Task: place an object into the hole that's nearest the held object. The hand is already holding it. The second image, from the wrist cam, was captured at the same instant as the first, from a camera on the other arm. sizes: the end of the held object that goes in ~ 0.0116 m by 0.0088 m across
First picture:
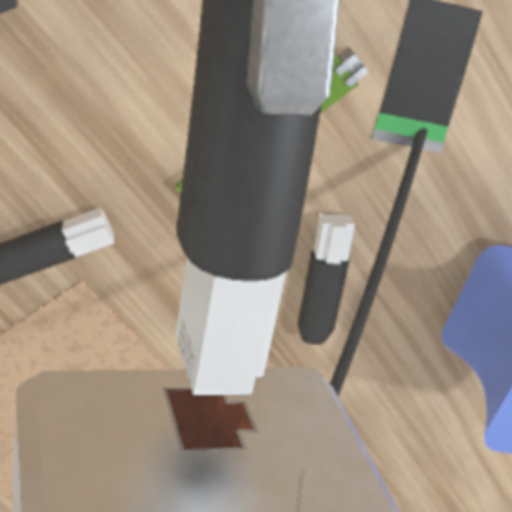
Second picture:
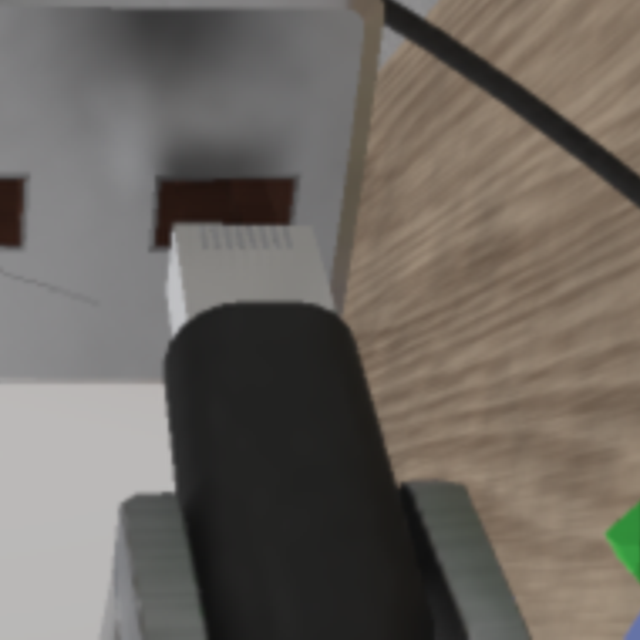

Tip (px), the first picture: [211, 365]
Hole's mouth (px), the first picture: [203, 417]
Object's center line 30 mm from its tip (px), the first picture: [253, 115]
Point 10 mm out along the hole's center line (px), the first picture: [214, 345]
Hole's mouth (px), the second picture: [224, 213]
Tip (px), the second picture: [238, 256]
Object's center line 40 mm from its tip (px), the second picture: [302, 584]
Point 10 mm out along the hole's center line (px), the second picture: [241, 273]
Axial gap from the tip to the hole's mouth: 7.3 mm
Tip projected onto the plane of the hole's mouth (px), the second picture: [226, 214]
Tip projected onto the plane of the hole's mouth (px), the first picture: [203, 416]
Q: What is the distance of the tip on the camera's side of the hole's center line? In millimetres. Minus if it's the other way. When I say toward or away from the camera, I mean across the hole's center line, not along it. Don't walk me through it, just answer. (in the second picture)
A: -0.1
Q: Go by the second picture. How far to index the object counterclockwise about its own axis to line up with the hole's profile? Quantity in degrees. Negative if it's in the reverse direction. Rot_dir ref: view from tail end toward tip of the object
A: 0
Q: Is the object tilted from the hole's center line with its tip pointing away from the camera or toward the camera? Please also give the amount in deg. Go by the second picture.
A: 0 degrees
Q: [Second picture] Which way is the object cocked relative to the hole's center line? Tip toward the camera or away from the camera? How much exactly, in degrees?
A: 0 degrees
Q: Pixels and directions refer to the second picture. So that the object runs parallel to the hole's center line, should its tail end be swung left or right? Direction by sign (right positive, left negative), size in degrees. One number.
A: 2
